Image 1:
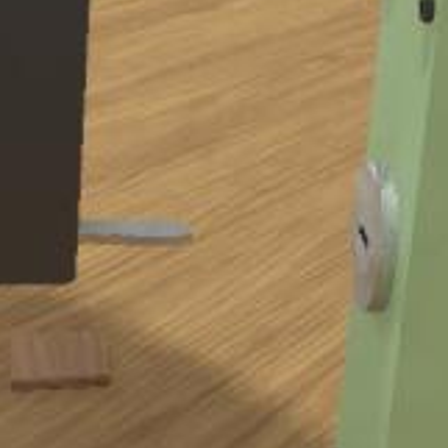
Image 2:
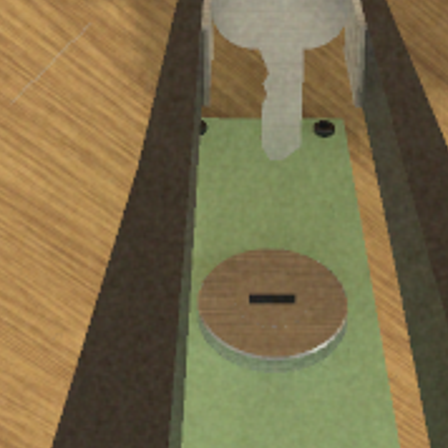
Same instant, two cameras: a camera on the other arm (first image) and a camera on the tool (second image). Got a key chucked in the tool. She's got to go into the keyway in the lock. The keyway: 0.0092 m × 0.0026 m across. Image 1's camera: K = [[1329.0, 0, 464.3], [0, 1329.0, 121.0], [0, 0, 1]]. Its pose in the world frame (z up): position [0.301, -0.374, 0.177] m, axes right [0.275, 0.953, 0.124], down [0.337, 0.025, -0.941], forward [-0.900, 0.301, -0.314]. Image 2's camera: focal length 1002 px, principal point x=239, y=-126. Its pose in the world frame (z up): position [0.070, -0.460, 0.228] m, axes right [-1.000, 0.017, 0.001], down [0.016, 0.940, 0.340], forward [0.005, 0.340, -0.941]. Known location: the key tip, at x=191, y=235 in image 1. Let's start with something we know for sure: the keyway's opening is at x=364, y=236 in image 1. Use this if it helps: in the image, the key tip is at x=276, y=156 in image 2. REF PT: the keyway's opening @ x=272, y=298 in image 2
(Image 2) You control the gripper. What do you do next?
It's lined up and straight, so slide it straight in.
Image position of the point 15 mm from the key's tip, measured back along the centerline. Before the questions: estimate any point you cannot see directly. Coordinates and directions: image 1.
x=110, y=234
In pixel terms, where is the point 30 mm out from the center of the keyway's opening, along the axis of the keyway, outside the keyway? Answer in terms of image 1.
x=210, y=234
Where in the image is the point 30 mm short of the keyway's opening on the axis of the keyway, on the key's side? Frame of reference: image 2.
x=275, y=172
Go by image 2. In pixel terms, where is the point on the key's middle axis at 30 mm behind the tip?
x=279, y=13
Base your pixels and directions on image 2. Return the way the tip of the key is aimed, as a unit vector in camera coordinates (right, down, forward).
[-0.01, 0.94, 0.34]
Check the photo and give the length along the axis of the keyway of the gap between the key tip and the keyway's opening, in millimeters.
33.7 mm
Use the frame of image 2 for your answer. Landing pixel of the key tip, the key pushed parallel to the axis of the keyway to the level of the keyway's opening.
x=272, y=298
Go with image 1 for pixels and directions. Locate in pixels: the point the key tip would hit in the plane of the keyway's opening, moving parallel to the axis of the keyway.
x=364, y=236
